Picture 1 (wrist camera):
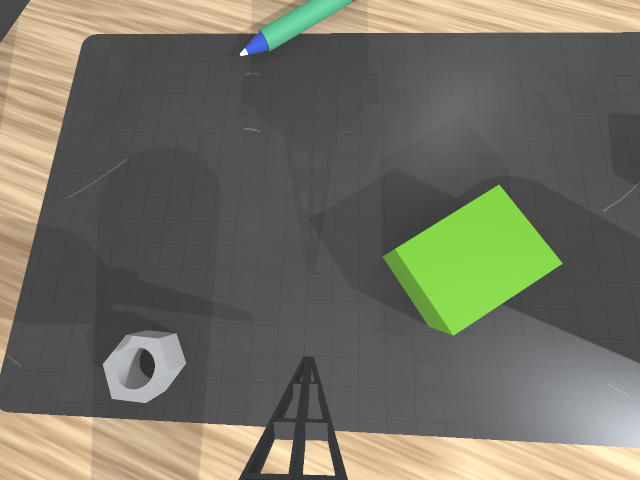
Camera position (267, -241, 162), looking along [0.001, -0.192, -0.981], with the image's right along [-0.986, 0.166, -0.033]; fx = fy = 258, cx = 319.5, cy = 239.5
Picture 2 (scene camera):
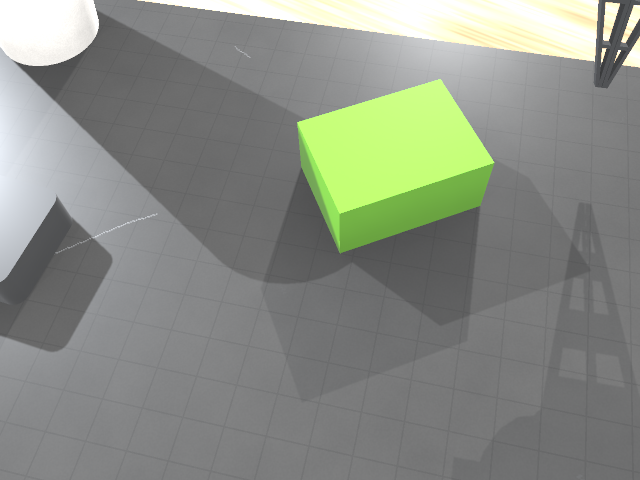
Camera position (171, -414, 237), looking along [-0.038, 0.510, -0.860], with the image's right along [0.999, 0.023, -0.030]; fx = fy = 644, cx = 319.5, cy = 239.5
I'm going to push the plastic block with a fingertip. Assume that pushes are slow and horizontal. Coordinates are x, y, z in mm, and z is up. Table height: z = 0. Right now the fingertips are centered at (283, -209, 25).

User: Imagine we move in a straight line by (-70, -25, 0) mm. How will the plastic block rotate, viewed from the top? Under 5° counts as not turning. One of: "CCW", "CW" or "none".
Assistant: none

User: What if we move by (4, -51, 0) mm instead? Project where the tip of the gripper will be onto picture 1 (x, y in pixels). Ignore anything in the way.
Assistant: (286, 261)

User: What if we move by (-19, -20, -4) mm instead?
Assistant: (338, 312)
